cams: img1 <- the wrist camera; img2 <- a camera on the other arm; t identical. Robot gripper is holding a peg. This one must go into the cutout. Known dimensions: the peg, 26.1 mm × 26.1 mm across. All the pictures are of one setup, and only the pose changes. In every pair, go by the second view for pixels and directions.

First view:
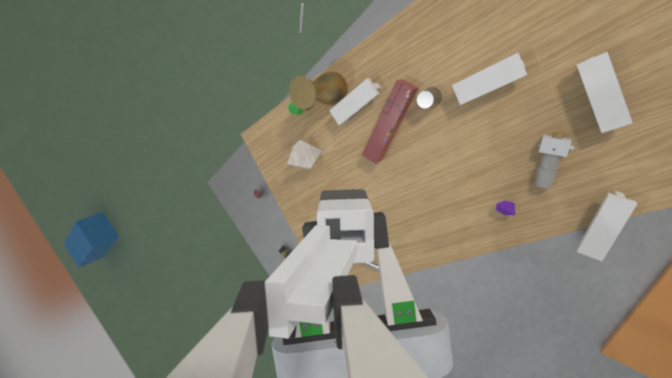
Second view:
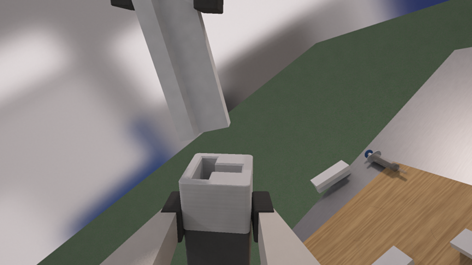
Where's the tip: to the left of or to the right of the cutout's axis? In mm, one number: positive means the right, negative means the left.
-5.5
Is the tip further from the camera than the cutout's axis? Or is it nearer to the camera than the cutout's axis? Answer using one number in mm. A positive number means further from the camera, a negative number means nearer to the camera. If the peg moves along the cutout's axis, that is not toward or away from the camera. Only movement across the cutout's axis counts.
+4.4
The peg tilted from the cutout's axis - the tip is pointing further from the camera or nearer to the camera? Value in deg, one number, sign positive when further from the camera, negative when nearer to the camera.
-3

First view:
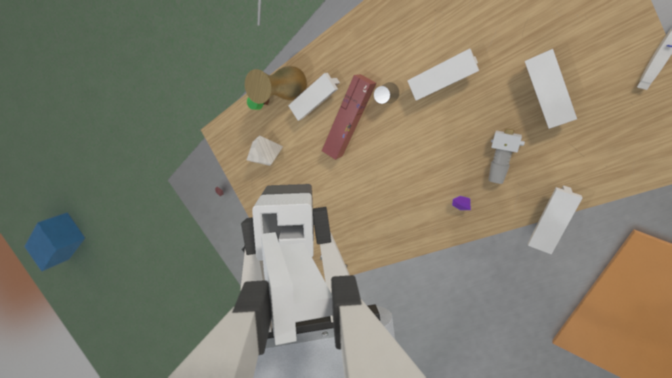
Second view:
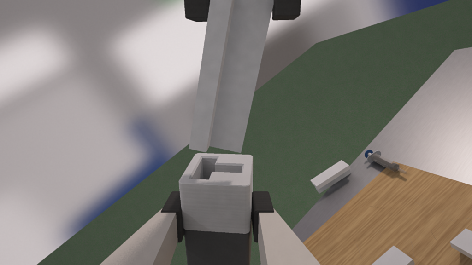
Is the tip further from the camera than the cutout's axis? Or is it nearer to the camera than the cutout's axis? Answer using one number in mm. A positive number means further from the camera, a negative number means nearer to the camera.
-6.4
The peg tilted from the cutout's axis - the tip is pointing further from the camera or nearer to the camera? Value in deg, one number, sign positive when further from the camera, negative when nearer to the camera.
0

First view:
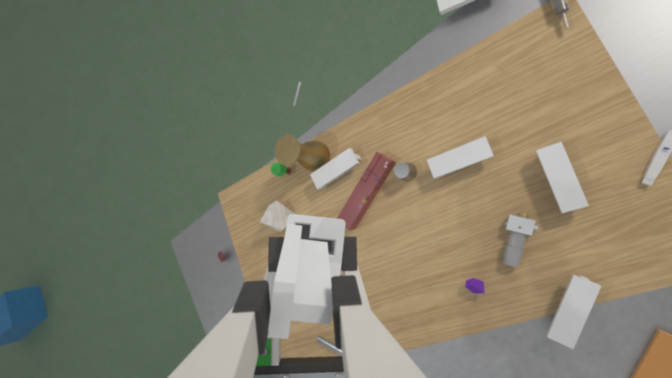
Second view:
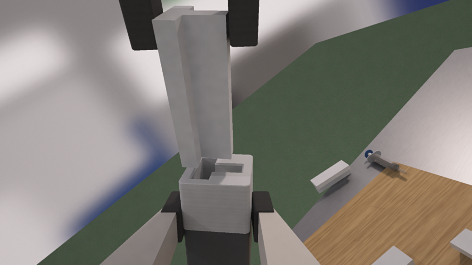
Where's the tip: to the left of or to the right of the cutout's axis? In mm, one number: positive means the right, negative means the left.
-4.9
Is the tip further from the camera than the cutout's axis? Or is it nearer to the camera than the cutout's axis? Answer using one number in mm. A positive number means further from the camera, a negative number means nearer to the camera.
+1.2
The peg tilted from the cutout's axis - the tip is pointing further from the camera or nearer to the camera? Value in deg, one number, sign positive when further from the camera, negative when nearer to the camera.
+17

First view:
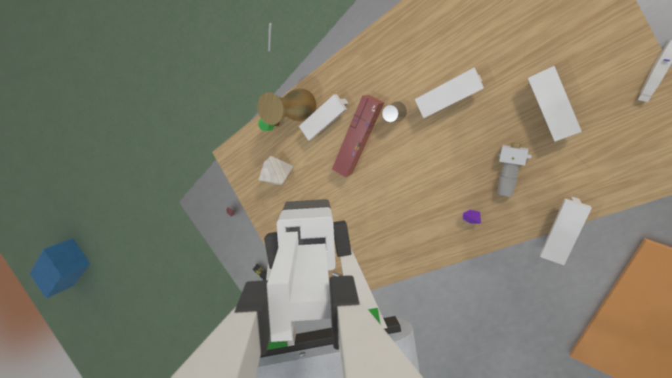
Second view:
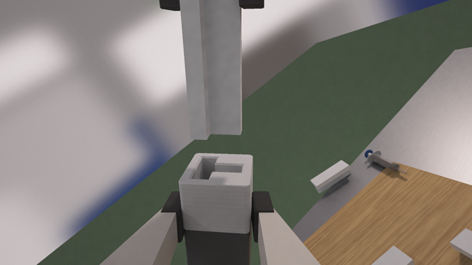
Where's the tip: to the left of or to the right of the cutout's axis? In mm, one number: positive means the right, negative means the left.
+0.7
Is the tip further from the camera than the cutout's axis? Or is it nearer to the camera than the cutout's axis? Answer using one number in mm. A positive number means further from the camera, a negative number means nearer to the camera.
+3.3
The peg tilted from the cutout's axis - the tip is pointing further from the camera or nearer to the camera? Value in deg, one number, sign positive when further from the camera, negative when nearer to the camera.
0

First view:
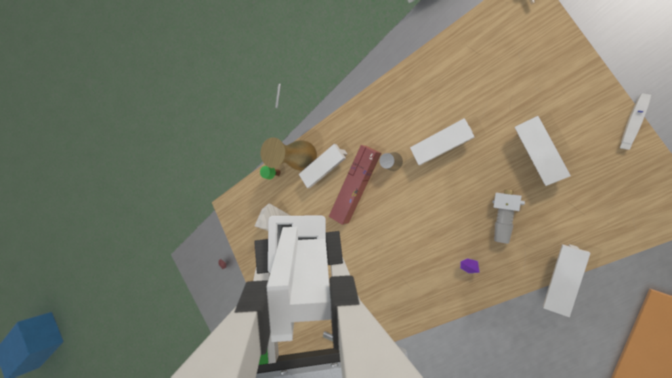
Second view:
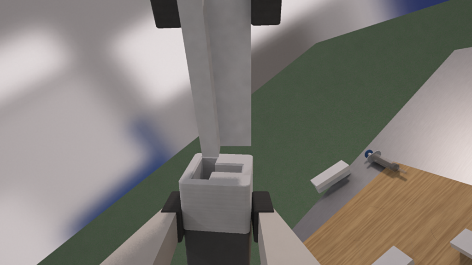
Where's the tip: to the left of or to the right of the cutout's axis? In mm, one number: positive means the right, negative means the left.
+5.9
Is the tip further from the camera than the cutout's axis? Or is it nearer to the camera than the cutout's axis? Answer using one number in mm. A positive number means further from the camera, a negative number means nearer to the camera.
-0.8
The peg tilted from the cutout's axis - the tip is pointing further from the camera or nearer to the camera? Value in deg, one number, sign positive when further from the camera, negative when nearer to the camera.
+17
